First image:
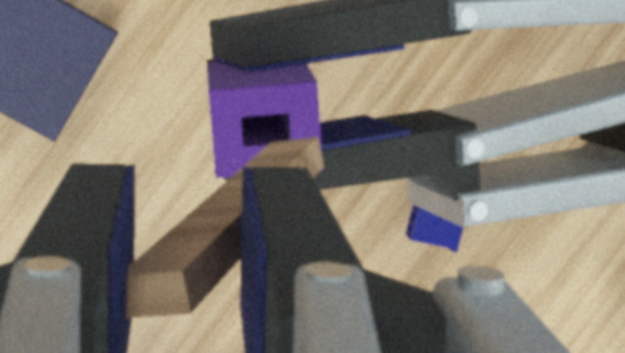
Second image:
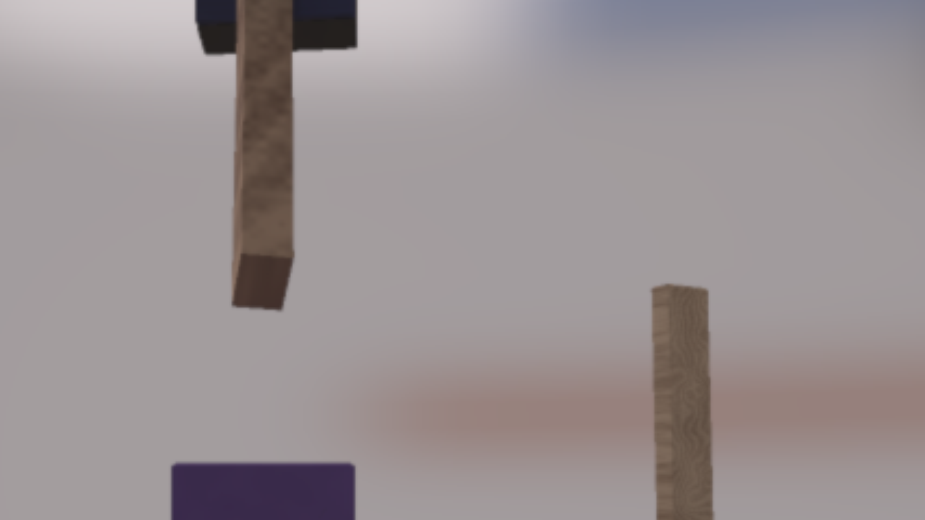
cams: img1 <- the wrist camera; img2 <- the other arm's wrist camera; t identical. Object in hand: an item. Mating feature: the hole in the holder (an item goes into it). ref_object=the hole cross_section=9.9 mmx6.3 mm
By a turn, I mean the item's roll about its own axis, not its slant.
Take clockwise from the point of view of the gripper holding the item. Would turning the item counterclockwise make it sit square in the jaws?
no

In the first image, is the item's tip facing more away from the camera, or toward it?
away
